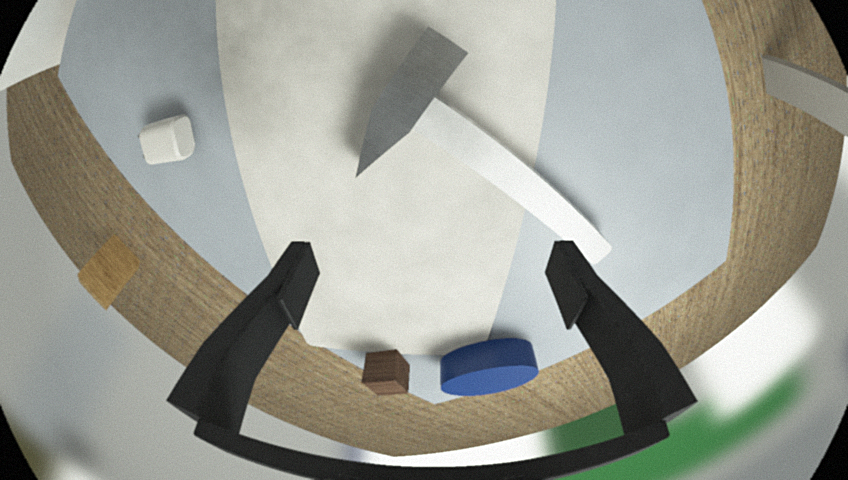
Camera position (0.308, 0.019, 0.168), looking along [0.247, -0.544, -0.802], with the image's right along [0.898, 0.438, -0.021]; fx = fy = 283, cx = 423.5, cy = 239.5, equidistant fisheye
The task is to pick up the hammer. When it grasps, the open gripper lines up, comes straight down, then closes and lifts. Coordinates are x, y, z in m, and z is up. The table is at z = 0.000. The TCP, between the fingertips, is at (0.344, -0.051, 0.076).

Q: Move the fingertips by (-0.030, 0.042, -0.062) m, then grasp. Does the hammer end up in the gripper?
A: Yes

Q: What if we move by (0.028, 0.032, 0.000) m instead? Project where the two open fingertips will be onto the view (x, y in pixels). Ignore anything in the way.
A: (397, 228) and (626, 229)

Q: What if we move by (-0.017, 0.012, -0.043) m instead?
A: (317, 180) and (512, 177)
